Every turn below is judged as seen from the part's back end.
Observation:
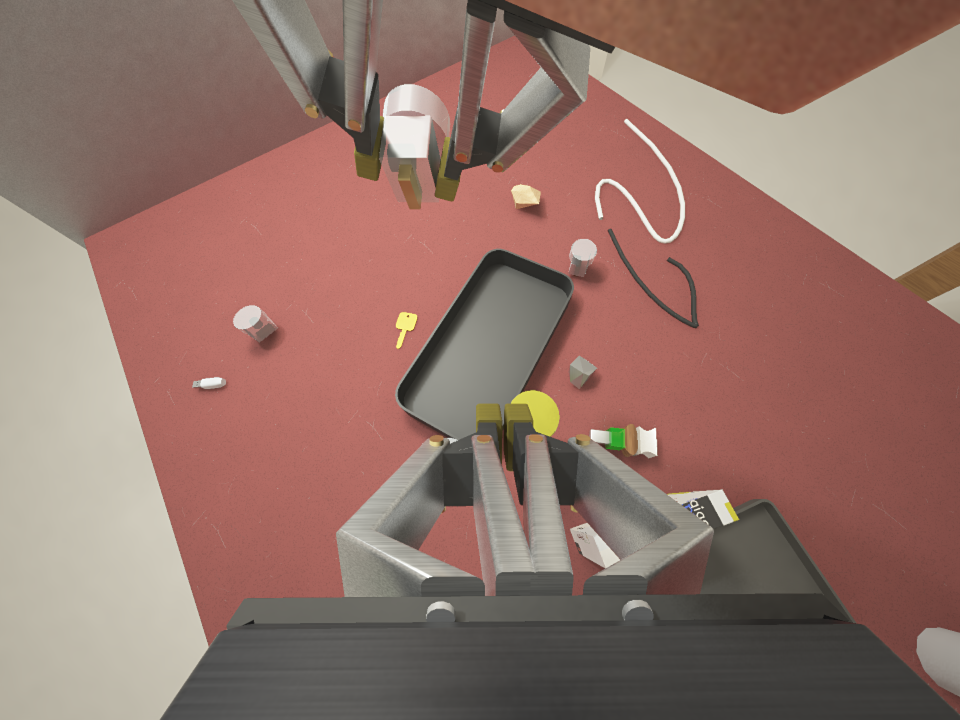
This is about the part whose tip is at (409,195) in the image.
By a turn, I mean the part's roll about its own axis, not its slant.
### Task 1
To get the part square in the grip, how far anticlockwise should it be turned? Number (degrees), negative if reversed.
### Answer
+18

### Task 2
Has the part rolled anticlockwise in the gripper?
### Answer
No
